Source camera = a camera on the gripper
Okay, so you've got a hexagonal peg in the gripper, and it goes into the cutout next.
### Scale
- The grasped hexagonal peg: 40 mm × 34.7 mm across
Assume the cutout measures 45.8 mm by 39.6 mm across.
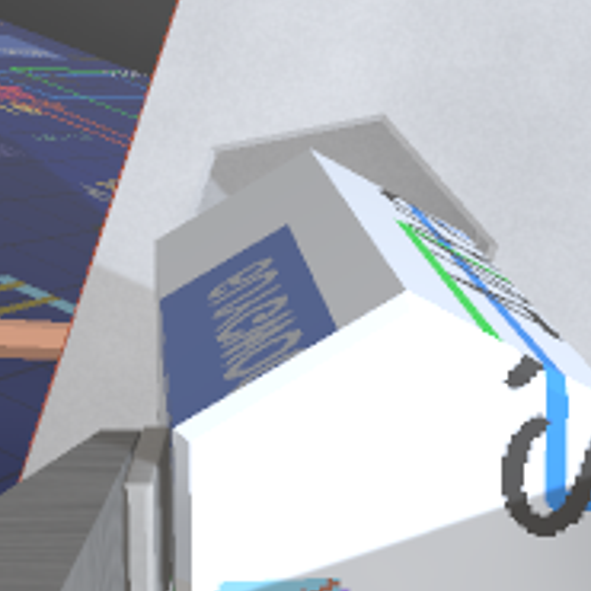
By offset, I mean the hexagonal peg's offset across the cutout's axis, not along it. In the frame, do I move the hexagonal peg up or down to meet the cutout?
down
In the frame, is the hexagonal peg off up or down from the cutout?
up
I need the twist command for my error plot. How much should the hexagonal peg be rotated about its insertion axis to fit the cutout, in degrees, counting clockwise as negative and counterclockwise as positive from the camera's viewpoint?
-19°
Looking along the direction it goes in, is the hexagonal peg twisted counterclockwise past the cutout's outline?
Yes.
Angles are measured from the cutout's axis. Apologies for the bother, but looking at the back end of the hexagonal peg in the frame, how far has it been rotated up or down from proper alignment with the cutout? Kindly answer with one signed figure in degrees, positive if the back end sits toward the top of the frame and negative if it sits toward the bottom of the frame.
-2°
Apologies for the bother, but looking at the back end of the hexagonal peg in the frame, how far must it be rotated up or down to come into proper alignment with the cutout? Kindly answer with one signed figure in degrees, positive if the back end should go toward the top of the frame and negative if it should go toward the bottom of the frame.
+2°
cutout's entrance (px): (325,277)
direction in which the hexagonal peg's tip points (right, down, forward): [-0.07, -0.18, 0.98]
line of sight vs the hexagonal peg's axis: 17°
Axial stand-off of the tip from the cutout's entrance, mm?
Unclear from nearly end-on: about 26 to 50 mm. A look from the side would help.
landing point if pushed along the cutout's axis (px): (310,251)
